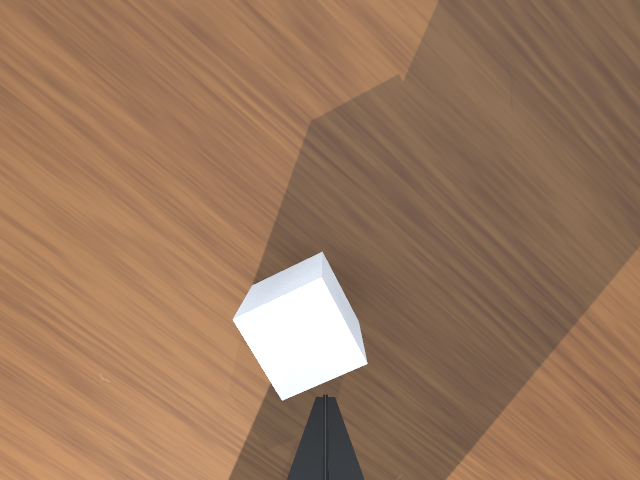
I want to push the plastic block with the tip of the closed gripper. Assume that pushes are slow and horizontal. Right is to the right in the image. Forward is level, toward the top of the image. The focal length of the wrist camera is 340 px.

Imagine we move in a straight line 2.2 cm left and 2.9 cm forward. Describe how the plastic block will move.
It slides, and turns clockwise by about 50° (seen from above).
